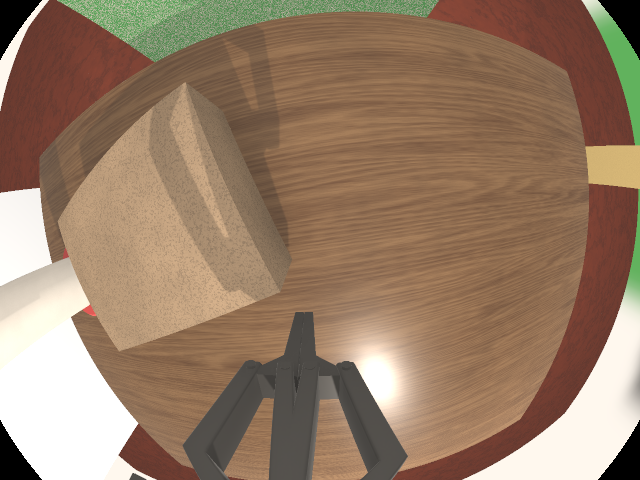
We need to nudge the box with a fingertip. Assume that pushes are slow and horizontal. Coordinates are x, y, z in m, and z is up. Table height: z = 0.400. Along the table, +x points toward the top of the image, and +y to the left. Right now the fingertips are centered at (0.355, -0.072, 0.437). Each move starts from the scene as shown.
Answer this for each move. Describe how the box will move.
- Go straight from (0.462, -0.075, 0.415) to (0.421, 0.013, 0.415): It slides along with almost no turn.
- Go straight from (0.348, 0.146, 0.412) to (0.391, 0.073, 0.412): It slides along with almost no turn.
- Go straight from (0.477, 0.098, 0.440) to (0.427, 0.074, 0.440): It slides, and turns counterclockwise by about 10° (seen from above).
